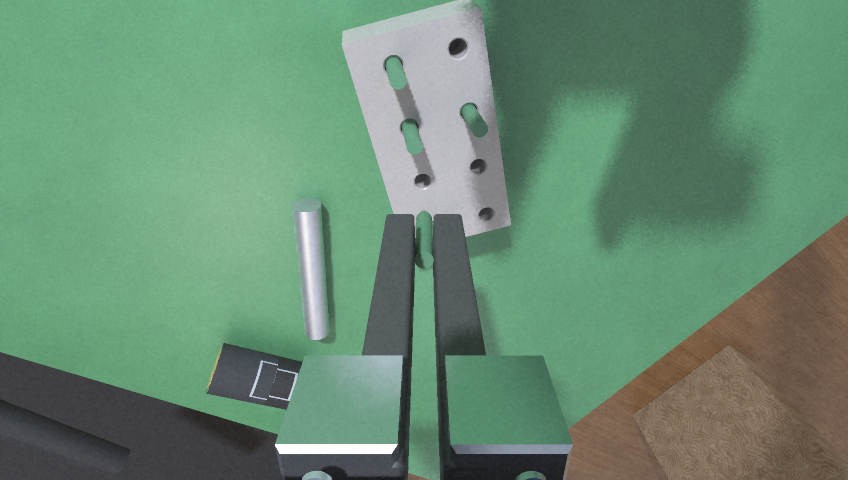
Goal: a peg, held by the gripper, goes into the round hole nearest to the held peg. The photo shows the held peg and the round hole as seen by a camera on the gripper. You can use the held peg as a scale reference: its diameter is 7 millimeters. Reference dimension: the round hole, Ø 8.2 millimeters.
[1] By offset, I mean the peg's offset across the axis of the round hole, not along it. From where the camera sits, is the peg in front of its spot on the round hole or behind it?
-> in front
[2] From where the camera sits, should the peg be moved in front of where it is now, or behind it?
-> behind
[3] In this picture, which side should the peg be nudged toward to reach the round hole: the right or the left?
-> It should be nudged toward the right.
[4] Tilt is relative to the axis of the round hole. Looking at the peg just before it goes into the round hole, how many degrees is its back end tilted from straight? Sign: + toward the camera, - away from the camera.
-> +9°
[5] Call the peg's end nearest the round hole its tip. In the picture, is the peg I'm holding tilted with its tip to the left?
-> No
